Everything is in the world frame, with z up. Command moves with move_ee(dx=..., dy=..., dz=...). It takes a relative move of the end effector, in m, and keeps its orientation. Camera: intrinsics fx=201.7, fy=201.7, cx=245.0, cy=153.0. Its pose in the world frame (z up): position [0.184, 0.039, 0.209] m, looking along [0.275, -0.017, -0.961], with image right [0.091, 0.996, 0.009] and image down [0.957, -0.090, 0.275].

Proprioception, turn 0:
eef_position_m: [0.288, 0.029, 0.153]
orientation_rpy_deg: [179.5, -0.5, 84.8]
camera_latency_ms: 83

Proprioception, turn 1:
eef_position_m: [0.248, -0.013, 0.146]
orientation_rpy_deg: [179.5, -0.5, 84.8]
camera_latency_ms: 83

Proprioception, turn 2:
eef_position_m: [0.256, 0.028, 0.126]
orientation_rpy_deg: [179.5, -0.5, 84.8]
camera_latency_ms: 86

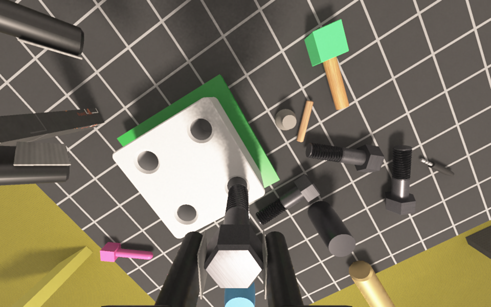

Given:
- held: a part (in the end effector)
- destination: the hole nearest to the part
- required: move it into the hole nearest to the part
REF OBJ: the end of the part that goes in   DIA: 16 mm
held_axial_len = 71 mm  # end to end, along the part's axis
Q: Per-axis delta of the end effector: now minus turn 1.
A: [0.008, 0.041, -0.020]
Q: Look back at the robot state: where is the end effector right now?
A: [0.256, 0.028, 0.126]
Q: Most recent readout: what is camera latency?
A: 86 ms
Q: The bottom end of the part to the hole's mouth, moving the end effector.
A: move_ee(dx=-0.002, dy=-0.001, dz=-0.006)
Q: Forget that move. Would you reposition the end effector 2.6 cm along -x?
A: move_ee(dx=-0.026, dy=0.000, dz=0.000)
